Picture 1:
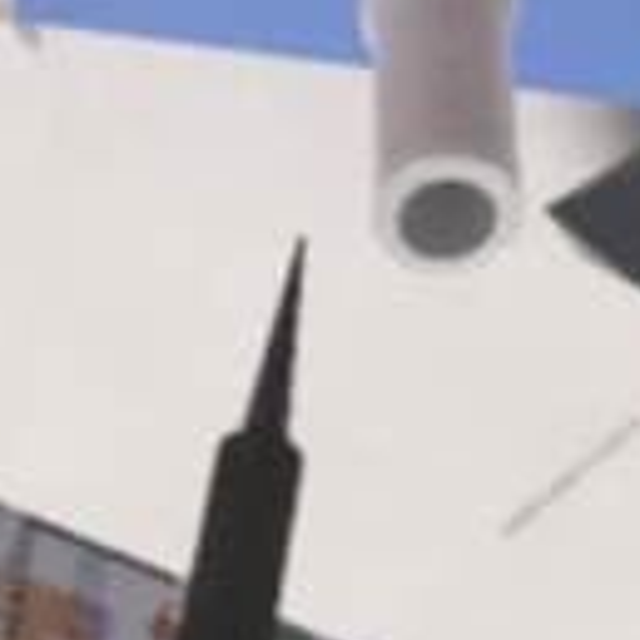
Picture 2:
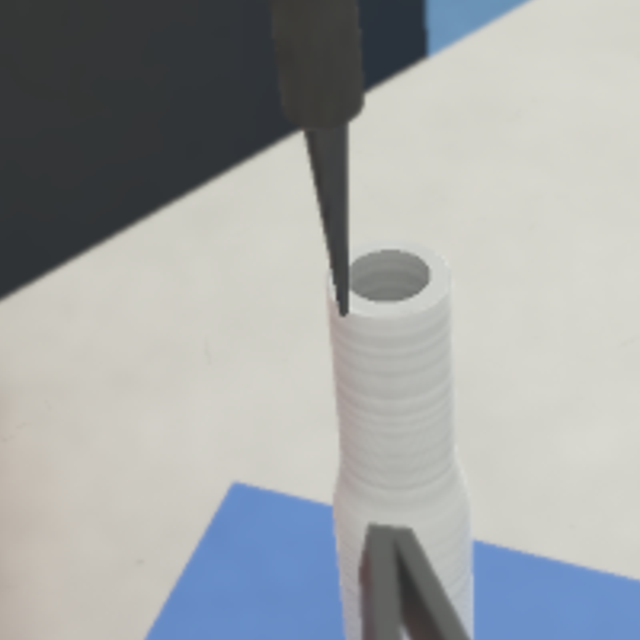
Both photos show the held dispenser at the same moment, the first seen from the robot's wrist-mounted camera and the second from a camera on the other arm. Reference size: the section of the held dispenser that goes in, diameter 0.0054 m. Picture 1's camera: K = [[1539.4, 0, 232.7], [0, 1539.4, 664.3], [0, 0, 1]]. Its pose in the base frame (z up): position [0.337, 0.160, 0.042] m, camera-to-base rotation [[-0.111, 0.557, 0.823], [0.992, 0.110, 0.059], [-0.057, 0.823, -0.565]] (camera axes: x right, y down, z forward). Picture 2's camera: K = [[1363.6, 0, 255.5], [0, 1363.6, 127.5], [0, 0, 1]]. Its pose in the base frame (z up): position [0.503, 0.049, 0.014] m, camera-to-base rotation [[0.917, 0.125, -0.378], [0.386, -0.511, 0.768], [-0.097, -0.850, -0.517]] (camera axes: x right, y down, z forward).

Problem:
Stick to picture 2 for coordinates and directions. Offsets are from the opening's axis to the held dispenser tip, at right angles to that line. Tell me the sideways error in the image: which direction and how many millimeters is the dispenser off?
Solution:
Left, 6.1 mm
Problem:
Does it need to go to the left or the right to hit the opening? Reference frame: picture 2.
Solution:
right
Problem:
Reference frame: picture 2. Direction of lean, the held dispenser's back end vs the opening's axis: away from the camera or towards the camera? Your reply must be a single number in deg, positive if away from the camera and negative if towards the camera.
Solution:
-6
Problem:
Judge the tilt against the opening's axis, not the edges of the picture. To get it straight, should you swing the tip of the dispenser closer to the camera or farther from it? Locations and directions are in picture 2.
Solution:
closer
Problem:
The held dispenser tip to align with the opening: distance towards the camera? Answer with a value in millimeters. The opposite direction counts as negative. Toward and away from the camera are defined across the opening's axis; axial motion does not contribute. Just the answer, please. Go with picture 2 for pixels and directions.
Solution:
-15.5
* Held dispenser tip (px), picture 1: (301, 239)
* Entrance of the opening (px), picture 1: (446, 220)
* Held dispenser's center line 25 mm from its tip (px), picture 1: (270, 403)
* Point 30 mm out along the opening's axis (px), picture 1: (453, 412)
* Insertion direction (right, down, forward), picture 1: [0.06, -0.82, 0.56]
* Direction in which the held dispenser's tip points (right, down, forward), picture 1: [0.15, -0.82, 0.54]
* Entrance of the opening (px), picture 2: (387, 275)
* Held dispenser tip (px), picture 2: (343, 313)
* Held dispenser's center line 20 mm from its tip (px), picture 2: (331, 190)
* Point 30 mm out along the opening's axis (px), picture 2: (376, 85)
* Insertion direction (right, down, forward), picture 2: [0.10, 0.85, 0.52]
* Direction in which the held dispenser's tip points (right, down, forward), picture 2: [0.11, 0.79, 0.60]
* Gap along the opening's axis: 6.4 mm
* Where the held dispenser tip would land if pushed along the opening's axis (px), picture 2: (347, 352)
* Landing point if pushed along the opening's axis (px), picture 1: (303, 202)
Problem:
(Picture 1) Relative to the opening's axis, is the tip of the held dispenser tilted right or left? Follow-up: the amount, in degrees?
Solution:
6° right
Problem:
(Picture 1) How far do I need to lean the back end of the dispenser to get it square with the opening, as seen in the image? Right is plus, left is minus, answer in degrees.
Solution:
6°
